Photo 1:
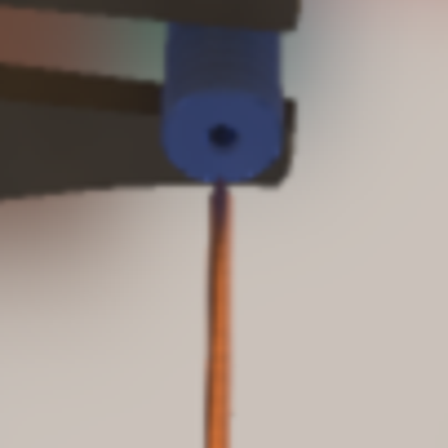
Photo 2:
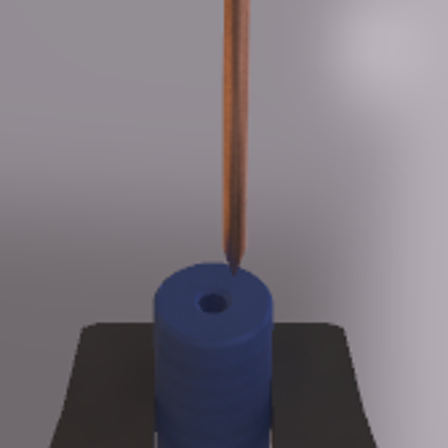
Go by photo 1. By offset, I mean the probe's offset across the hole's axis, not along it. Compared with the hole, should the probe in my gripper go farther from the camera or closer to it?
It should go closer to the camera.
